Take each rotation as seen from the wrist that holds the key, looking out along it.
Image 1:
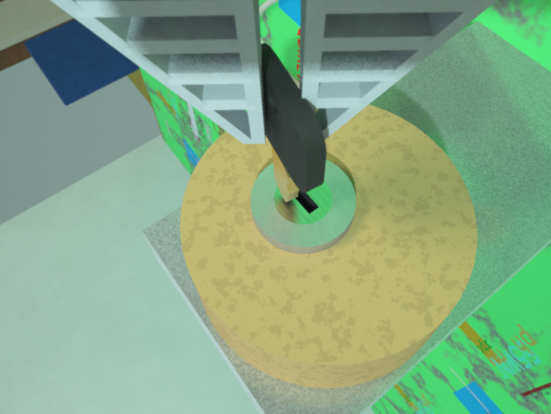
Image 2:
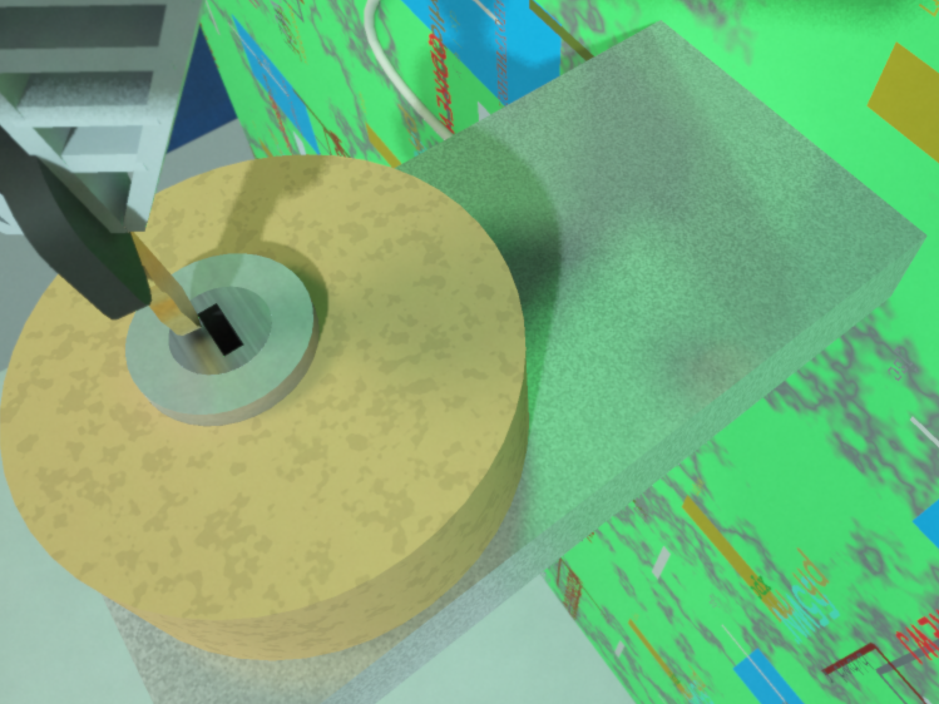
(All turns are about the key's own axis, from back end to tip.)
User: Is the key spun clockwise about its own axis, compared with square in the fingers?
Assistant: no
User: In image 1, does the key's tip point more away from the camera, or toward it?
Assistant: away
